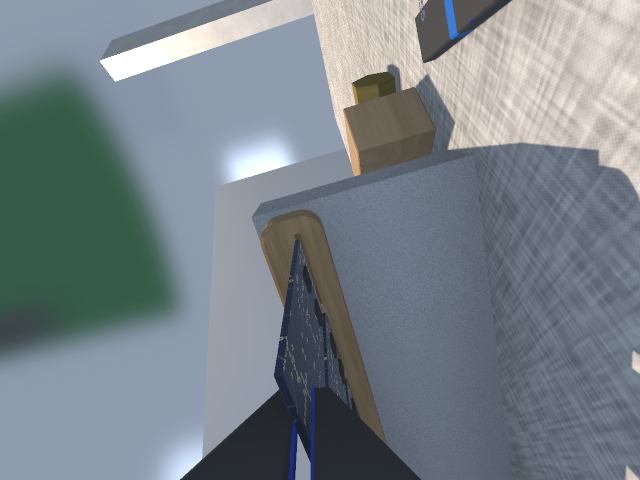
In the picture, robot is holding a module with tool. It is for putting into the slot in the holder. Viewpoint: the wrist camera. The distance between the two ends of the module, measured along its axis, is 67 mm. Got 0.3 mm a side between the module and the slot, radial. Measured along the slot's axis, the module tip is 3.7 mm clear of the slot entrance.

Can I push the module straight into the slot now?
Yes. It's lined up and straight, so slide it straight in.
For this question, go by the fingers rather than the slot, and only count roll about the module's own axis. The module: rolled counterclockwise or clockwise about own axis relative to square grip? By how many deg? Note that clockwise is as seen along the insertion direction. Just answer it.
counterclockwise, 14.7°
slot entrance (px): [309, 271]
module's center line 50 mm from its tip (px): [306, 371]
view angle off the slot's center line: 26.5°
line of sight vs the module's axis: 27.5°
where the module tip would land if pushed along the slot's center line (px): [309, 271]
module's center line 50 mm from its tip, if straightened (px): [305, 370]
